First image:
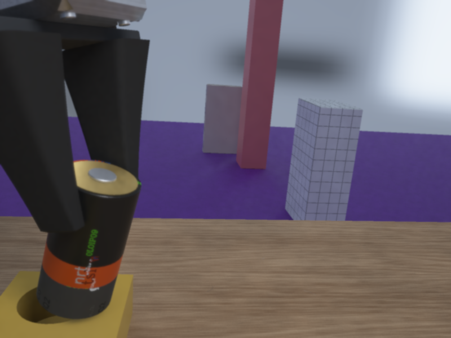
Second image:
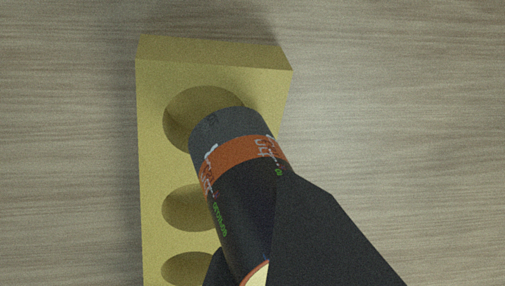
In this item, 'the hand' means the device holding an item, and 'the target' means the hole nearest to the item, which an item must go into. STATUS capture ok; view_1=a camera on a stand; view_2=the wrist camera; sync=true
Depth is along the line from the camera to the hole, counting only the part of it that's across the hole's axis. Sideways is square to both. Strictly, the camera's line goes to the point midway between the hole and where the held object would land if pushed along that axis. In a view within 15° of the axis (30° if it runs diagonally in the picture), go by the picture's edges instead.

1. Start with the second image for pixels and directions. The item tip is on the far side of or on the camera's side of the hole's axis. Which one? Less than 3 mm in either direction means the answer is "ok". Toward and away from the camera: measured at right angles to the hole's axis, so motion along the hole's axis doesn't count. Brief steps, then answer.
The second image: leading end at [227, 137], hole at [206, 123]
The first image: leading end at [74, 293], hole at [57, 300]
Let g be the gap along the axis, d the offset away from the second image's camera, and s the offset to the right in the second image
s ≈ 7.9 mm
In the second image it looks 6.6 mm out along the axis: 0.57 g + 0.82 d - 0.04 s = 6.6
In the first image it looks 2.1 mm out along the axis: 0.85 g - 0.53 d - 0.05 s = 2.1
Solving: g = 5.7 mm, d = 4.5 mm
Final answer: far side
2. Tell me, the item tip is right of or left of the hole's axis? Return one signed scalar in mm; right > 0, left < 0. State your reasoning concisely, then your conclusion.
Leading end at [227, 137], hole at [206, 123]
Gap along the axis ≈ 5.8 mm
Pushed straight in, it lands at [226, 129]
Its miss has a component of 19.2 px right
Scale that way ≈ 2.43 px/mm
Offset = 19.2 / 2.43 = 7.9 mm
Final answer: +7.9
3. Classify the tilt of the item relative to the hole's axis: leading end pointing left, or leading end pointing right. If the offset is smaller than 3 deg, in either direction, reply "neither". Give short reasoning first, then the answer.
Leading end at [227, 137]
30 mm back along its center line: [253, 194]
If it were straight, that would be at [236, 190]
The difference has a component of 17.3 px right
At about 2.88 px/mm, that's 17.3 / 2.88 = 6.0 mm
Its back end leans asin(6.0 / 30) = 12° that way, so its leading end points left
Final answer: left
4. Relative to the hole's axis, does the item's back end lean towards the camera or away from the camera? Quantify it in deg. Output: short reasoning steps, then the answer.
Leading end at [227, 137]
30 mm back along its center line: [253, 194]
If it were straight, that would be at [236, 190]
The difference has a component of 8.6 px away from the camera
At about 2.02 px/mm, that's 8.6 / 2.02 = 4.3 mm
Its back end leans asin(4.3 / 30) = 8° that way, so its leading end points towards the camera
Final answer: away, 8 deg
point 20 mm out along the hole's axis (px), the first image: [56, 262]
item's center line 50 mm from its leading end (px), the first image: [96, 199]
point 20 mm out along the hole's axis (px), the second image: [208, 154]
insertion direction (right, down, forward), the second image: [-0.14, -0.61, 0.78]
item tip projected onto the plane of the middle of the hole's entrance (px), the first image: [75, 304]
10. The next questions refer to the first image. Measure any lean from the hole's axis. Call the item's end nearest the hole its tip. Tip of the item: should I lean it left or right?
Right.
